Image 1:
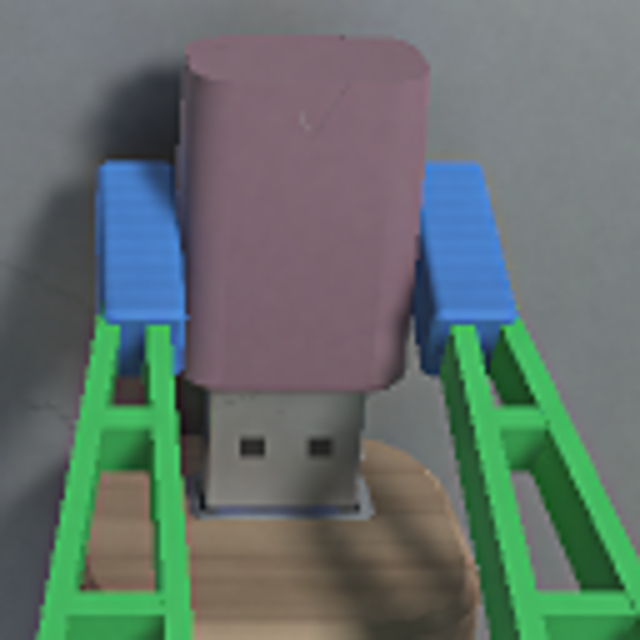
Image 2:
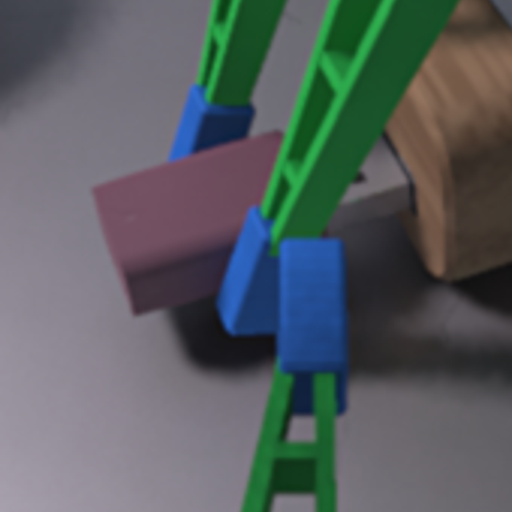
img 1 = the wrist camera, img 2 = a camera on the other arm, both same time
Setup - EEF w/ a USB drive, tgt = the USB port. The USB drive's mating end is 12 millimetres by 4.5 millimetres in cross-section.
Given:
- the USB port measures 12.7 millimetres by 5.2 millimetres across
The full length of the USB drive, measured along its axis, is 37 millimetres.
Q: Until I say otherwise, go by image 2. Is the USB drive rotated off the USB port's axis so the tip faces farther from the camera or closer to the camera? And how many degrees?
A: 0°
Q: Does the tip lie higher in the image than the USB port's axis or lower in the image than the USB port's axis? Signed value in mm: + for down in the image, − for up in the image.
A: 0.0
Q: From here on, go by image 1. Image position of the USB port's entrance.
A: (277, 496)
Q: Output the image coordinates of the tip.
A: (278, 494)
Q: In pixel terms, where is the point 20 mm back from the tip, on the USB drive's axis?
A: (292, 268)
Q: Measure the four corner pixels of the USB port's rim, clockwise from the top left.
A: (195, 479), (351, 479), (362, 513), (201, 513)
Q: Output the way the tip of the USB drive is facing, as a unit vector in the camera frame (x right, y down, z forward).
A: [0.00, 0.92, 0.38]
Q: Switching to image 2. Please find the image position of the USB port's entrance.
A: (395, 164)
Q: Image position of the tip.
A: (393, 164)
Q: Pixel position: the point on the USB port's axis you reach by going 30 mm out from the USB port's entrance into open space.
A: (167, 236)
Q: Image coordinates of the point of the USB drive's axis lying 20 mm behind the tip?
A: (243, 210)
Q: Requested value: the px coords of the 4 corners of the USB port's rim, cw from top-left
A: (375, 118), (414, 182), (415, 211), (377, 147)
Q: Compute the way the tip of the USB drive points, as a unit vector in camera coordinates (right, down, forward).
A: [0.94, -0.30, 0.17]
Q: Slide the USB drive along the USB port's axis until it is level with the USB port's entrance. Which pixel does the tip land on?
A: (395, 164)
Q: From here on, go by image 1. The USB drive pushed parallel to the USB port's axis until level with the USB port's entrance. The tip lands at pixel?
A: (278, 496)
